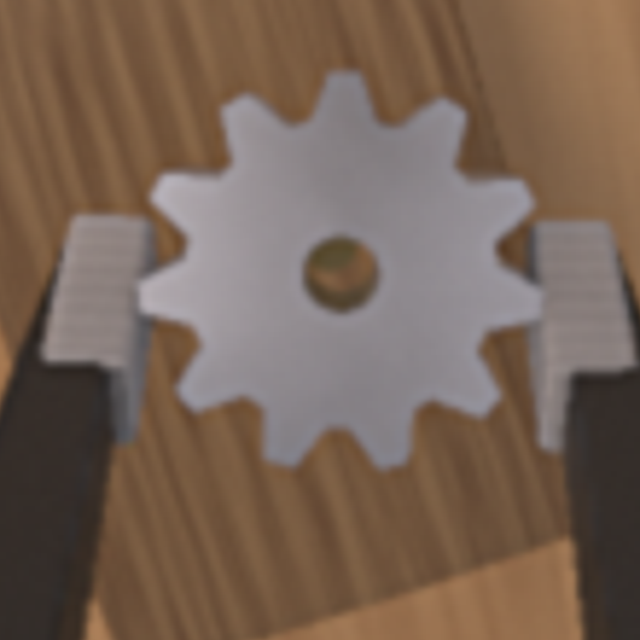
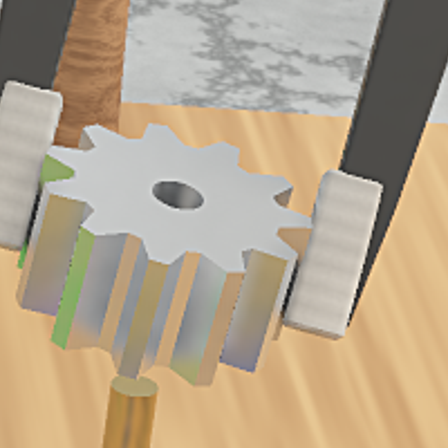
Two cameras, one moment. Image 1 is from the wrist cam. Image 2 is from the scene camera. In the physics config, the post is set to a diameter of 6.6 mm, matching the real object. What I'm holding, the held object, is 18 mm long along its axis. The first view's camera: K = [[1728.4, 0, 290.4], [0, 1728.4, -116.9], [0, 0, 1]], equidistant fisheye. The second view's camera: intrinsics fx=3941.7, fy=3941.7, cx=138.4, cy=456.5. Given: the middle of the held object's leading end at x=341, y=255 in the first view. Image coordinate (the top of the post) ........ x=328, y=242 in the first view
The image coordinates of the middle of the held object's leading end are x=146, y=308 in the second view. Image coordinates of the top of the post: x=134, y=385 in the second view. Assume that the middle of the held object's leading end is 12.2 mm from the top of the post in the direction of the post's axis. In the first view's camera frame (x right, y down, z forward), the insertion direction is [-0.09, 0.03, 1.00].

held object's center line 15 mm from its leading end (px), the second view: x=172, y=214
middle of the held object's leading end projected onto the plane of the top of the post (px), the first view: x=328, y=235
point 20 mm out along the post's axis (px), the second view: x=153, y=254
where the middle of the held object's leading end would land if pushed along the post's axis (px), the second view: x=134, y=388
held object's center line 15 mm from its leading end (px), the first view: x=341, y=271
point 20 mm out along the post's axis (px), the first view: x=351, y=277
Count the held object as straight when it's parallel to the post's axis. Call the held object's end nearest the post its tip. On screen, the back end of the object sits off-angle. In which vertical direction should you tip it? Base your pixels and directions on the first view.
Down
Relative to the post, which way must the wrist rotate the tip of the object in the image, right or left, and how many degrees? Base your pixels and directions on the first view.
Left, 7 degrees
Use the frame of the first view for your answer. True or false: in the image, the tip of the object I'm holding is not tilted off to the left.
True
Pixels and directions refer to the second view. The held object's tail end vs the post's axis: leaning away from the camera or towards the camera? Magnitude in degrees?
towards, 5 degrees
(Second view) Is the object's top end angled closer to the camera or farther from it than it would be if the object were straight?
It's angled closer to the camera.
